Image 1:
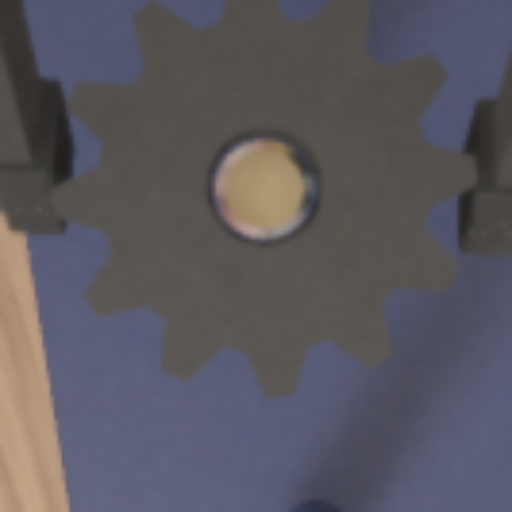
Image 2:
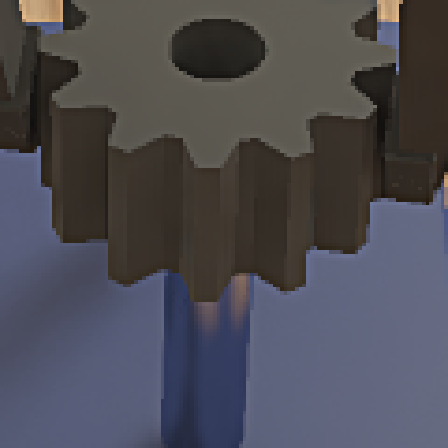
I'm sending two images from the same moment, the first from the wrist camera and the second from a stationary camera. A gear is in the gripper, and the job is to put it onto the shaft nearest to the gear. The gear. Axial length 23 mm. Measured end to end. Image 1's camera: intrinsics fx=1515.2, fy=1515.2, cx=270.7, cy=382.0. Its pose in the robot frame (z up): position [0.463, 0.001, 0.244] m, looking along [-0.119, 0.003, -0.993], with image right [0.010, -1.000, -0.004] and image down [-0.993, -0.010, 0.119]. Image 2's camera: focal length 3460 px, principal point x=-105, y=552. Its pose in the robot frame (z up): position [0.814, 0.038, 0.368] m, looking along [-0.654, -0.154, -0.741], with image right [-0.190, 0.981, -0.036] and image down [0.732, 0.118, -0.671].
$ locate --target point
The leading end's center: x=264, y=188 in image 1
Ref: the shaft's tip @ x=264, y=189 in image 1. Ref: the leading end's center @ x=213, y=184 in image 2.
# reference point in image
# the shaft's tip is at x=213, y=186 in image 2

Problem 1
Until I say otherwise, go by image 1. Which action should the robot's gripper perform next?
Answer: It's lined up and straight, so slide it straight on.
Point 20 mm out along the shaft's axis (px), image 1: x=262, y=187
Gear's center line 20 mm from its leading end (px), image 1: x=264, y=187
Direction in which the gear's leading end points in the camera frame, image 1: [-0.01, -0.12, 0.99]
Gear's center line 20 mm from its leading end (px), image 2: x=216, y=68
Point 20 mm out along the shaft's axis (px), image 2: x=217, y=71
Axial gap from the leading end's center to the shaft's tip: 0.4 mm
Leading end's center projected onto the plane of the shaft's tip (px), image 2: x=213, y=186
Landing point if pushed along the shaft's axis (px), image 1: x=264, y=188
